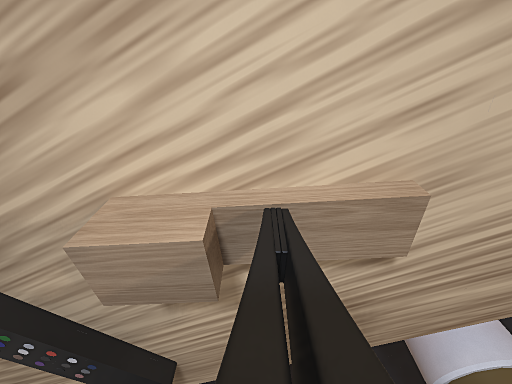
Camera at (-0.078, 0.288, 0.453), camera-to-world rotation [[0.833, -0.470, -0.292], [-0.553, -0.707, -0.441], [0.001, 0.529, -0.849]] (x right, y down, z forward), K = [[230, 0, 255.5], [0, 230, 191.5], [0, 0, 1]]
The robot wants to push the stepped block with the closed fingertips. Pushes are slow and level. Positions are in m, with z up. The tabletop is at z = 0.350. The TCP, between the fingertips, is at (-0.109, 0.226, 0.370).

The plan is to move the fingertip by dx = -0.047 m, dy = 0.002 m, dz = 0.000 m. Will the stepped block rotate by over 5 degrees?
No.
